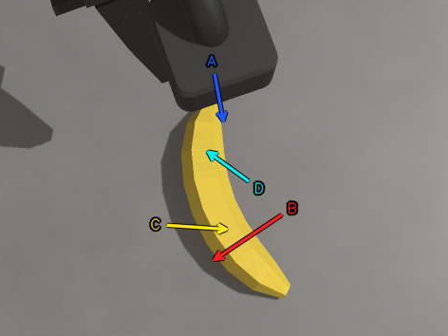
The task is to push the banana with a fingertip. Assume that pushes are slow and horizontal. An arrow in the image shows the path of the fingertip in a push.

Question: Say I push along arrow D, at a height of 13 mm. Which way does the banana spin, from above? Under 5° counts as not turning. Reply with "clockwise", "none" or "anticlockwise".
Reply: anticlockwise
